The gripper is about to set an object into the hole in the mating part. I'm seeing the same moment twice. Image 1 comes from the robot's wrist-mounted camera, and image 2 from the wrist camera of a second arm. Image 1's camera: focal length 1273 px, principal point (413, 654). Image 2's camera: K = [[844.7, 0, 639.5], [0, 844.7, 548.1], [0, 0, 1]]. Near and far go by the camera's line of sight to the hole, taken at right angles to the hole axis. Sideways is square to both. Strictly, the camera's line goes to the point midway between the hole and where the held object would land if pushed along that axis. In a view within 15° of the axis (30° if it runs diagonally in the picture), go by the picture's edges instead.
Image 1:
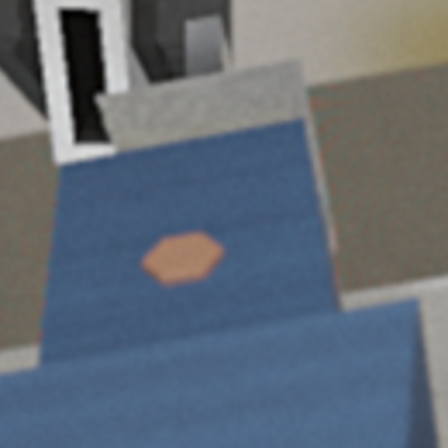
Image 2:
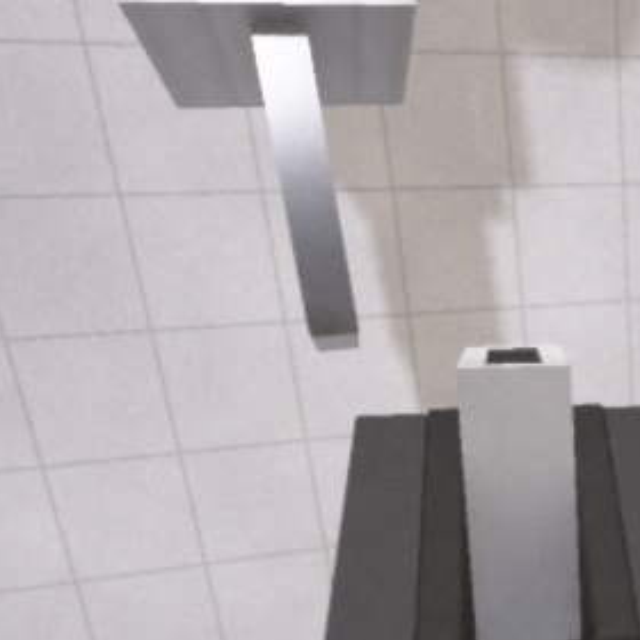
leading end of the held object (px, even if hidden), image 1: (217, 78)
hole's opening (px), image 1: (86, 79)
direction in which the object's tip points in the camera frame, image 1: [-0.13, -0.74, 0.66]
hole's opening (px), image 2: (513, 355)
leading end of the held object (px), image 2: (337, 343)
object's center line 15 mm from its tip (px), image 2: (284, 56)
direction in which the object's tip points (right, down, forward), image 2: [0.12, 0.98, 0.18]
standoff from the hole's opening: 0.9 mm
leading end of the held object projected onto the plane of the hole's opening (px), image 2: (339, 360)
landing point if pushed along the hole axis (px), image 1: (218, 75)

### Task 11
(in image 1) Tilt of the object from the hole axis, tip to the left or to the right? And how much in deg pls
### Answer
left, 9°

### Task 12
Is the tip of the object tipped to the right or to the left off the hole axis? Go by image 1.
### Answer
left

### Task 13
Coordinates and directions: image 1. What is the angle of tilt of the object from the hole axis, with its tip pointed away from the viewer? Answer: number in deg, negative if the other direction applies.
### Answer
-5

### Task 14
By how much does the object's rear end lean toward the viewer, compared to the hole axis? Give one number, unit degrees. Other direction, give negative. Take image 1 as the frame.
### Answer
-5

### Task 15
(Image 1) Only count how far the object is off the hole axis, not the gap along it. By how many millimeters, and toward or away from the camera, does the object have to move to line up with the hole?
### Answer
5.0 mm away from the camera.

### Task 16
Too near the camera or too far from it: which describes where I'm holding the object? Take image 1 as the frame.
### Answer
Too near the camera.

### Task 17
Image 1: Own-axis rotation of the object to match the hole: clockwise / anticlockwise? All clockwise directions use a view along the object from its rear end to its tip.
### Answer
clockwise

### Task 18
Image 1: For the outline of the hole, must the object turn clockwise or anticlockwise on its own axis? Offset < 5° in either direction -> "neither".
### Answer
clockwise

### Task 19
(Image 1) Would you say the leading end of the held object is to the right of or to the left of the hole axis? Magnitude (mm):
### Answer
right, 8.4 mm

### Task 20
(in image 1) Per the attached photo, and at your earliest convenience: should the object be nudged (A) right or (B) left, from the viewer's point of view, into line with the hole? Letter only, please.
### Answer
B
